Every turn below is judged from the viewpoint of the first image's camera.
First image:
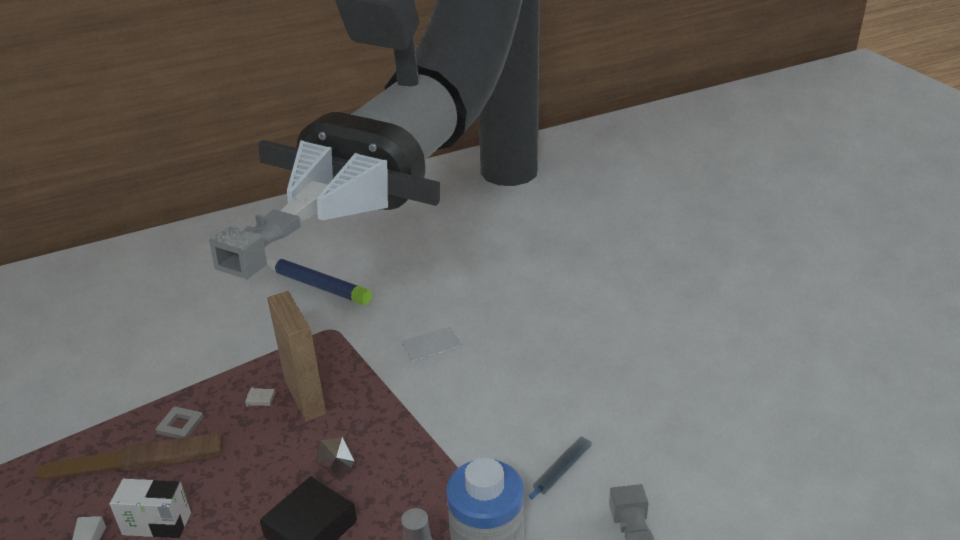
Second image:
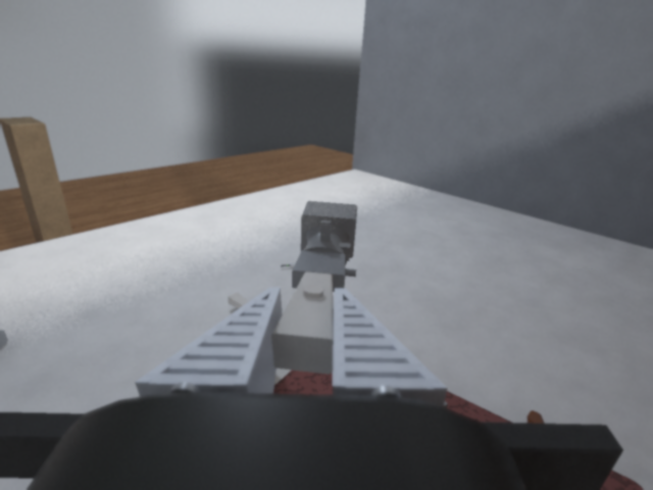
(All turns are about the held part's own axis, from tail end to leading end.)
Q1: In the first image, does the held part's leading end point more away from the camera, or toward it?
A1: toward
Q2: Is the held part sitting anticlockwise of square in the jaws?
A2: yes
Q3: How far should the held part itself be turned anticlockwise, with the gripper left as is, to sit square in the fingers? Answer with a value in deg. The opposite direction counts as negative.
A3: -3
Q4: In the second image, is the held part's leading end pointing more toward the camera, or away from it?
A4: away
